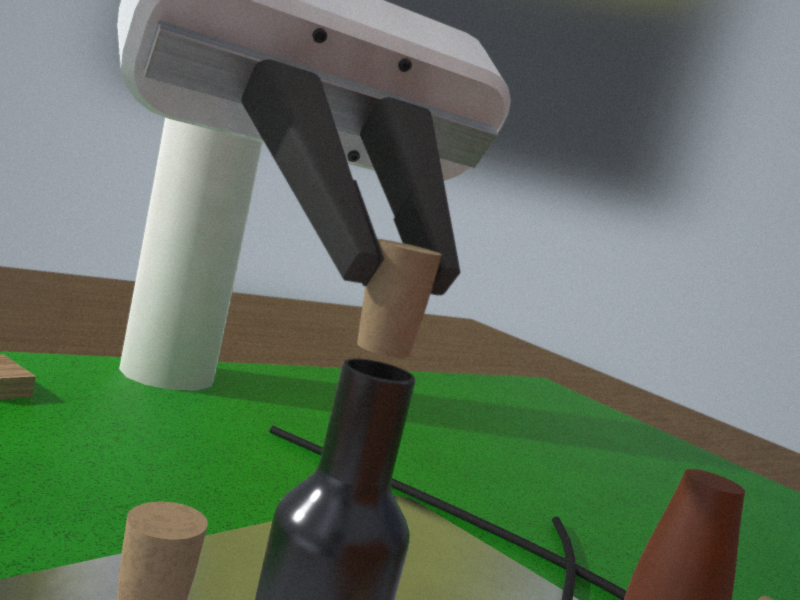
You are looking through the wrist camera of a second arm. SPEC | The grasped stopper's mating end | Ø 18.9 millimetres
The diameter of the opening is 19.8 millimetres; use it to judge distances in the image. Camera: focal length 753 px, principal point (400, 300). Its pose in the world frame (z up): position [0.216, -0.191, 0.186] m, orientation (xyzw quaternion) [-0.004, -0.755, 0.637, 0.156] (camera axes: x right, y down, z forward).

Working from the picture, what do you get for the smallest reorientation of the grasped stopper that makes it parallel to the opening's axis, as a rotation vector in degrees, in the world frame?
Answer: [0, 0, 0]
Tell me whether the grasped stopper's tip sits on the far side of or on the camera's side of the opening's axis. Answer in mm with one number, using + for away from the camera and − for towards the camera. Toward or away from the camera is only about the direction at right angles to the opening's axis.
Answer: 0.3
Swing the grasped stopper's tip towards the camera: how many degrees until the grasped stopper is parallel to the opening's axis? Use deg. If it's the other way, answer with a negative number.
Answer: 0
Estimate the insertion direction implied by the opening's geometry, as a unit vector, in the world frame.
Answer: [0.00, 0.00, -1.00]
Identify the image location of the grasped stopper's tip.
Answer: (383, 349)
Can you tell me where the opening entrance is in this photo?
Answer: (379, 369)
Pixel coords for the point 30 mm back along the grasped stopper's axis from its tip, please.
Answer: (407, 251)
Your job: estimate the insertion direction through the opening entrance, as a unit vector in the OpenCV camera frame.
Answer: [-0.23, 0.96, 0.14]
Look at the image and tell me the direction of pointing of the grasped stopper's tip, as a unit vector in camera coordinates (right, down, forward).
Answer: [-0.23, 0.96, 0.14]
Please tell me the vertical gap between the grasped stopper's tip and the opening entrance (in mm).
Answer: 6.3 mm
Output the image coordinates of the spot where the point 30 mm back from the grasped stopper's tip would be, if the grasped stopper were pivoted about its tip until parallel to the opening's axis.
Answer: (407, 251)
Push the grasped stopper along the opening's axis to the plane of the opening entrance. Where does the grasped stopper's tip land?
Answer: (378, 369)
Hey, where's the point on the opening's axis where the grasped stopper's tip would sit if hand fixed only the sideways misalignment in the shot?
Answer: (384, 349)
